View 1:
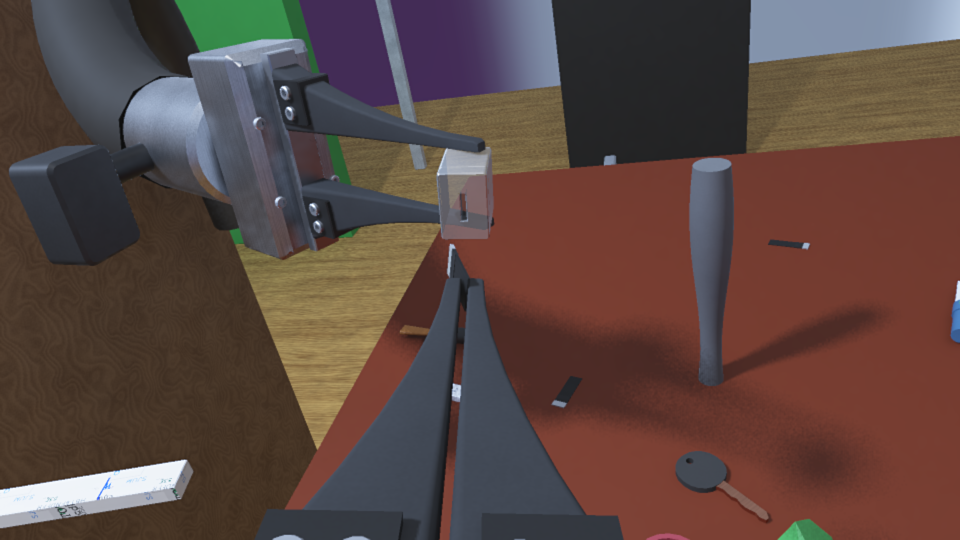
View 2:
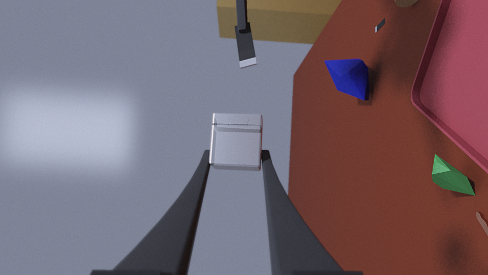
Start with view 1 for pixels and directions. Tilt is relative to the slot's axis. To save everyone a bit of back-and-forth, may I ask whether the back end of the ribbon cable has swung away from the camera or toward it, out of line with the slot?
Toward

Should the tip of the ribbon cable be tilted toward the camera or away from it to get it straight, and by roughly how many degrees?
Toward the camera, 15°

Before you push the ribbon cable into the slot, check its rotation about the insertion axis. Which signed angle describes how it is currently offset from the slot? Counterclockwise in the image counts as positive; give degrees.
-9°

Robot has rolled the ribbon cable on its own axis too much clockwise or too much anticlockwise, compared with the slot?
clockwise

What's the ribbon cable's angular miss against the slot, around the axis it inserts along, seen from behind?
9 degrees clockwise

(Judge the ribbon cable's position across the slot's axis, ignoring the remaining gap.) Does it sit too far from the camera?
Yes.

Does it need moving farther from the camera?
No.

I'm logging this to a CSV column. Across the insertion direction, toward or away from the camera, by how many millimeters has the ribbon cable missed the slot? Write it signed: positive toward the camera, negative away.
-3.7

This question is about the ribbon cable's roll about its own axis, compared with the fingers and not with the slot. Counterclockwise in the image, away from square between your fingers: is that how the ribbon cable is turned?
No

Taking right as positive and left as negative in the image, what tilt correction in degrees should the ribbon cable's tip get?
12°

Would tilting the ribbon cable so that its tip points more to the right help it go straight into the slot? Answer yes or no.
yes

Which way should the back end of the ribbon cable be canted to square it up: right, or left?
It should be canted left.
